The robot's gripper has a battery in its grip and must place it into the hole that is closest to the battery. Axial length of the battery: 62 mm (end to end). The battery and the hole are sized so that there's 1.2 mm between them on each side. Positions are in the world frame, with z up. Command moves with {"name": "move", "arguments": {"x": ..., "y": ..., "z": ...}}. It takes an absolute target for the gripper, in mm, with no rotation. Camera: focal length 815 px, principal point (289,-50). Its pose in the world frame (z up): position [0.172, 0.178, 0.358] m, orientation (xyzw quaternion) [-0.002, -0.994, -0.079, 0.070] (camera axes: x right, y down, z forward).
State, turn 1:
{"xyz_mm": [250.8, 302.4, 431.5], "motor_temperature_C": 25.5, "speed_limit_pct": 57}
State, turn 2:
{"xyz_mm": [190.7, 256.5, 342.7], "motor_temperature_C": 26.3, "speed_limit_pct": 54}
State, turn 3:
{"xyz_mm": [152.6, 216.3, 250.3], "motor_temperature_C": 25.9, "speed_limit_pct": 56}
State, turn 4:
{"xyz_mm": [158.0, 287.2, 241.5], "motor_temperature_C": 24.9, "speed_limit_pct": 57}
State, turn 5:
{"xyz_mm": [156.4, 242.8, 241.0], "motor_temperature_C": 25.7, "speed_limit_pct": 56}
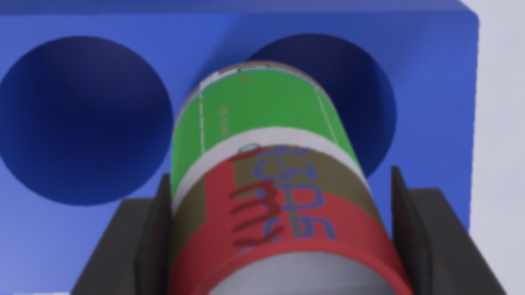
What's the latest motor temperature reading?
25.7 C
